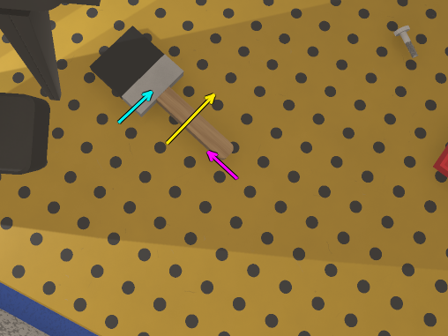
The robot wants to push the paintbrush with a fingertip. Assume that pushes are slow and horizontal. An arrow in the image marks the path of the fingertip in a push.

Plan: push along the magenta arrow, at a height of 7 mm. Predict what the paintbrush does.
It slides along with almost no turn.
